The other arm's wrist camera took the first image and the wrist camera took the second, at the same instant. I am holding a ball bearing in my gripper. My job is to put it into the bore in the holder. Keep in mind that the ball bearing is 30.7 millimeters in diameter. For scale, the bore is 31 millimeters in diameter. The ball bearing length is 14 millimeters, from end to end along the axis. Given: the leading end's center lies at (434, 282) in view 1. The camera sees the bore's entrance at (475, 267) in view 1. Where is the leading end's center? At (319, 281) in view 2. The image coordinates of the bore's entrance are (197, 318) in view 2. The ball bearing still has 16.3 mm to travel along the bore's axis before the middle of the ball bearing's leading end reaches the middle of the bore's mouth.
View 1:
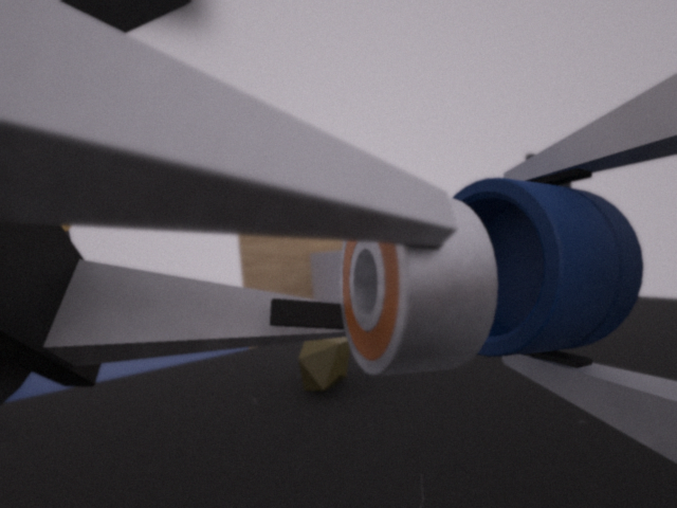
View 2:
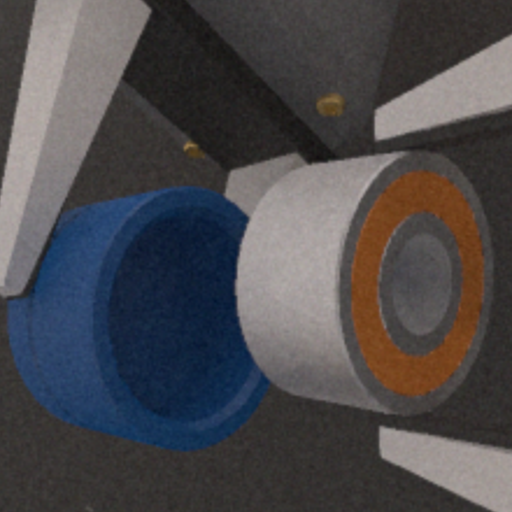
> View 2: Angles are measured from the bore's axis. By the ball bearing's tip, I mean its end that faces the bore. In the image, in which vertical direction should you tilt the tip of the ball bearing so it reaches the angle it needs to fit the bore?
Down
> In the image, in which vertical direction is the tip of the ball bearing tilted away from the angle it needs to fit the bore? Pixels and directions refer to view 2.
Up
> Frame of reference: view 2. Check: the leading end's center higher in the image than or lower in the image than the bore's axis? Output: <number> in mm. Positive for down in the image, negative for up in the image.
-5.1
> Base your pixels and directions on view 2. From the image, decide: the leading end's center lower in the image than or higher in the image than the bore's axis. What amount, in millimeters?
higher, 5.1 mm
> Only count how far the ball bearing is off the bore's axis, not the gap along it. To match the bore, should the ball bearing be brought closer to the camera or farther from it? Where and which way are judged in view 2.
Closer
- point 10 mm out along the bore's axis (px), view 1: (438, 266)
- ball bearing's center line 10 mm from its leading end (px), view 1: (385, 282)
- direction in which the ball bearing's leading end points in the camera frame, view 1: [0.96, 0.01, 0.29]
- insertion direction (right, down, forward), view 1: [0.94, 0.01, 0.35]
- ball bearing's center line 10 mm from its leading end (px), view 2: (391, 283)
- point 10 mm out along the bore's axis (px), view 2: (250, 320)
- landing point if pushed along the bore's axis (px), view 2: (226, 284)
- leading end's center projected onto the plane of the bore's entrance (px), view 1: (501, 281)
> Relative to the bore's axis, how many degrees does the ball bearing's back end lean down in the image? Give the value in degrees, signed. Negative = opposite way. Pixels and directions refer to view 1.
0
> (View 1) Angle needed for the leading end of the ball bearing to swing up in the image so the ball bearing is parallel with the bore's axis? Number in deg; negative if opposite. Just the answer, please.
0
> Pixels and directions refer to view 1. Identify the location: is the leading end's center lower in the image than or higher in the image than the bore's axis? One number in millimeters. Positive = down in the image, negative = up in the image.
3.1
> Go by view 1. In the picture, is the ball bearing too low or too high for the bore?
It's too low in the picture.
